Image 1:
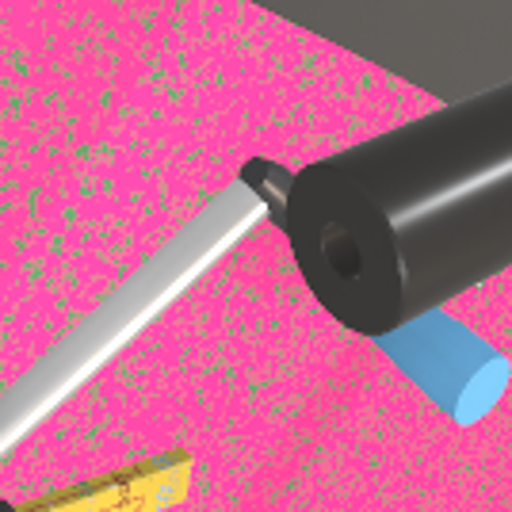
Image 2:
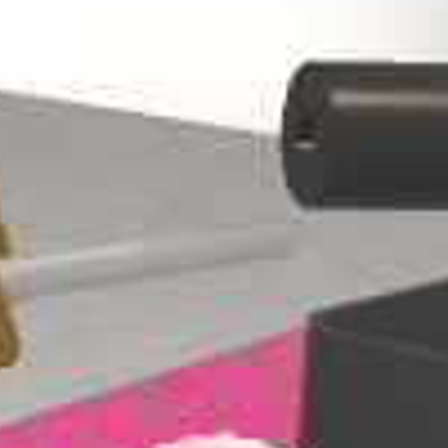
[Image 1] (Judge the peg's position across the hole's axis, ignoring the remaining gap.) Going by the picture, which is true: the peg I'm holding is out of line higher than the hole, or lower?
higher

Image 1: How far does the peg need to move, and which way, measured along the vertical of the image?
8.3 mm toward the bottom

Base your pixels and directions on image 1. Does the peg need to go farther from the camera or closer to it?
Closer to the camera, by 8.6 mm.

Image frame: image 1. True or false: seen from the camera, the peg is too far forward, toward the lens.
False

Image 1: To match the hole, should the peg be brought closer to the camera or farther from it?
Closer

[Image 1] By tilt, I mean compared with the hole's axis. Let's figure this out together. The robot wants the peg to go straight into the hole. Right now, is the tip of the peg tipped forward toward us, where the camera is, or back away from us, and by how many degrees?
Forward toward us, 19 degrees.

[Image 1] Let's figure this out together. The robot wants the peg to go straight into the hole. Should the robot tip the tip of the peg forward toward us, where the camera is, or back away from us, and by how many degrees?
Back away from us, 19 degrees.

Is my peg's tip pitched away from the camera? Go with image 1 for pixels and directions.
No.

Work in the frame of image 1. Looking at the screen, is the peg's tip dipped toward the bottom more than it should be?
No

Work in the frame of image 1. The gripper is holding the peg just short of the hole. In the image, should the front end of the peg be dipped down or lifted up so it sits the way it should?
down

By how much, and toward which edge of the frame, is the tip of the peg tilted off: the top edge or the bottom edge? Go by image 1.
18° toward the top edge
